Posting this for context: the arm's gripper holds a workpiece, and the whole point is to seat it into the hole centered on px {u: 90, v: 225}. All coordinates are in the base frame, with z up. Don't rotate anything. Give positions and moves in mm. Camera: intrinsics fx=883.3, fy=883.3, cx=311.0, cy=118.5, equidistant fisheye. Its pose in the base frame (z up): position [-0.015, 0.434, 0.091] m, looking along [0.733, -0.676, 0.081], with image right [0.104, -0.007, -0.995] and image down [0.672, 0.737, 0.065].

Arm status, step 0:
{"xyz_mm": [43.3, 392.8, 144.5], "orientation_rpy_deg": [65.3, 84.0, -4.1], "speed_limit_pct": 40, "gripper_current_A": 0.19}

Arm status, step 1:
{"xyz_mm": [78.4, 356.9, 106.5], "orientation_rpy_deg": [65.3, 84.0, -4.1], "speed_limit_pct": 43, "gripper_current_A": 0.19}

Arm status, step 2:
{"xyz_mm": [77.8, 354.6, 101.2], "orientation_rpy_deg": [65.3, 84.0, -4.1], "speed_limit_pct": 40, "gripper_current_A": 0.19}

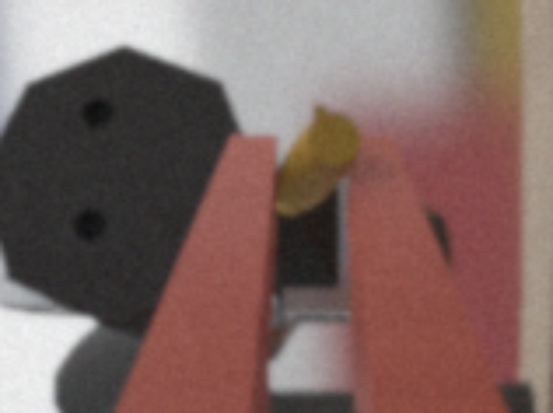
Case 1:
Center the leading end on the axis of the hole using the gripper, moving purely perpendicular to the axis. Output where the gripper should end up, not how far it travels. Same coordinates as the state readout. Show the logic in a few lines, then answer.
Now at [77.8, 354.6, 101.2]
Move by [-2.3, 2.8, 33.3]
x: 77.8 - 2.3 = 75.5
y: 354.6 + 2.8 = 357.4
z: 101.2 + 33.3 = 134.5
Answer: [75.5, 357.4, 134.5]
